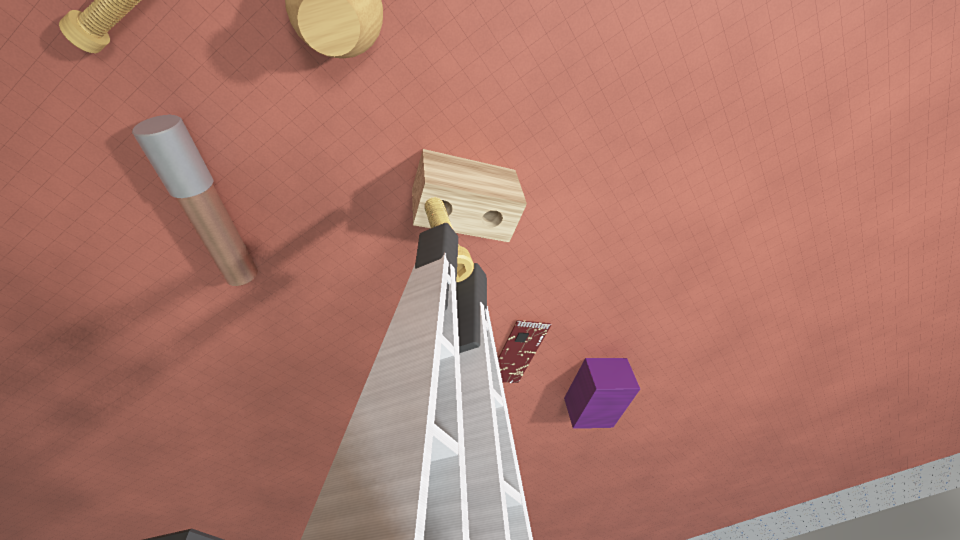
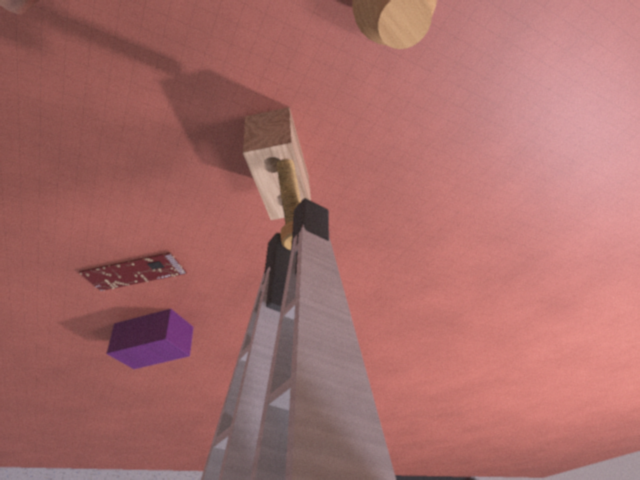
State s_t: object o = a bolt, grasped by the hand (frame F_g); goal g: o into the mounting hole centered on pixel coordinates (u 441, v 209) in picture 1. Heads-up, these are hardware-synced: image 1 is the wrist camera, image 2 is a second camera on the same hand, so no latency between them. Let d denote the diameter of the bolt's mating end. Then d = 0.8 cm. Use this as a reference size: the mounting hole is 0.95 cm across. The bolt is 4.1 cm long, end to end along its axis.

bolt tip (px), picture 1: (433, 205)
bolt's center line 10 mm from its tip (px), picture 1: (438, 218)
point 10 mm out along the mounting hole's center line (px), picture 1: (443, 223)
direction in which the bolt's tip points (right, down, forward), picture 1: [-0.26, -0.64, 0.72]
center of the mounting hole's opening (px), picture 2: (273, 165)
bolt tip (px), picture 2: (285, 164)
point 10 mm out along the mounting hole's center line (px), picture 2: (273, 179)
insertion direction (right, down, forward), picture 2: [-0.08, -0.76, 0.64]
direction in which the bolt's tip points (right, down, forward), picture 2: [-0.17, -0.82, 0.55]
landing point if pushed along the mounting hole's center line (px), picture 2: (284, 152)
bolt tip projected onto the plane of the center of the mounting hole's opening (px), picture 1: (432, 193)
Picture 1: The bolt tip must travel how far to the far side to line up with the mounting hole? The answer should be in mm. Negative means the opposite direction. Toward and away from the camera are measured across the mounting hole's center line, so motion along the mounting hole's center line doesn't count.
+8.4
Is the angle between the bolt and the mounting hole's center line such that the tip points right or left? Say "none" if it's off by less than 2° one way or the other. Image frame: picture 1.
left
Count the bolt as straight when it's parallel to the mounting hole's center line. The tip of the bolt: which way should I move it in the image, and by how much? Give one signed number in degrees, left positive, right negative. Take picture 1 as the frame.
-8°
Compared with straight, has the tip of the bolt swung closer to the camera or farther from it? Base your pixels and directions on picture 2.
closer
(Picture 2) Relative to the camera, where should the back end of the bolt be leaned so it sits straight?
Toward the camera
